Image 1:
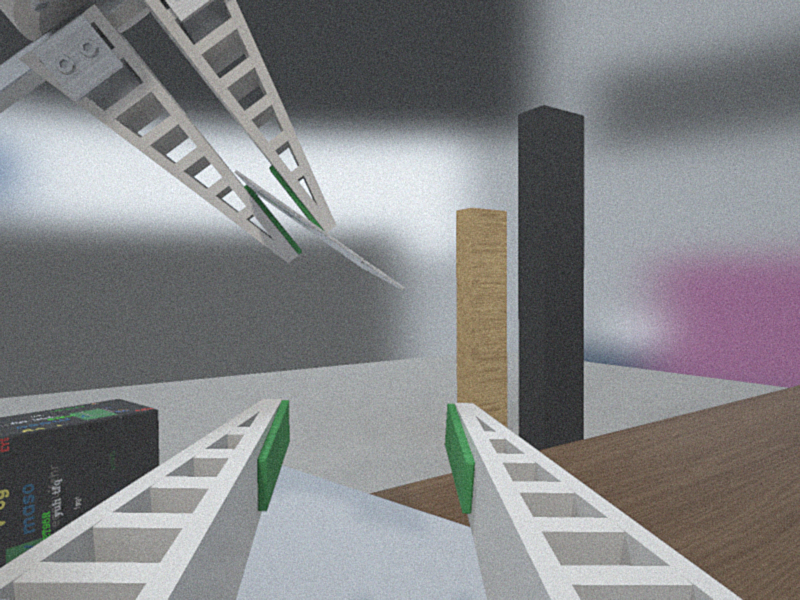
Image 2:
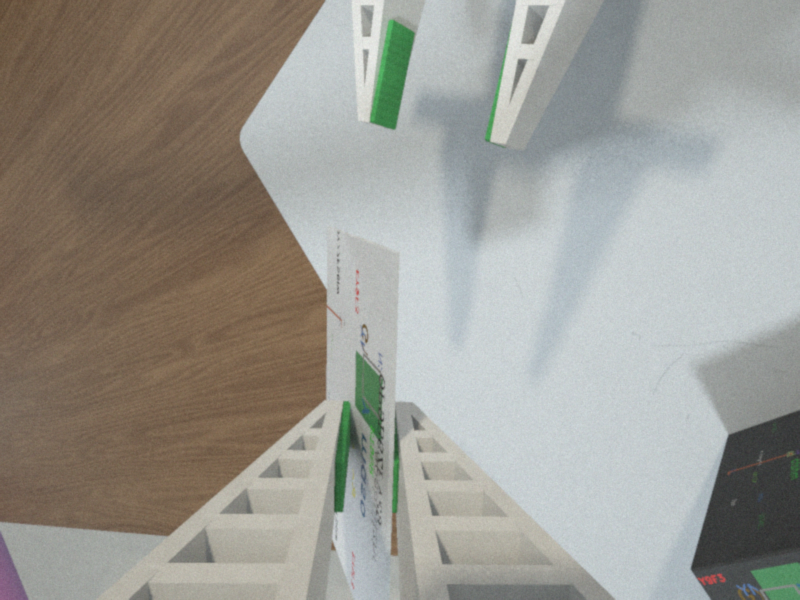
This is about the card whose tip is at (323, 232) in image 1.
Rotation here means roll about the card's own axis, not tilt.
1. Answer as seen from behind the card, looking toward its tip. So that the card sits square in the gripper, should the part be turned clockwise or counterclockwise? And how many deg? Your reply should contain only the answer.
Counterclockwise, 17 degrees
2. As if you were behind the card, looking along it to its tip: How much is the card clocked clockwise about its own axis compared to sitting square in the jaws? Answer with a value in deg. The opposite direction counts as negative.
17
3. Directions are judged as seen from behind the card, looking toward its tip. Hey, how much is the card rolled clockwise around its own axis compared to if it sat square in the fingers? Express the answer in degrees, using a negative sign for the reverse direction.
17
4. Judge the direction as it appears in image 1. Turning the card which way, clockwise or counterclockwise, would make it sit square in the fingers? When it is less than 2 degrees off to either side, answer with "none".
Clockwise
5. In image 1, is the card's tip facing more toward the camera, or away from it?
Toward
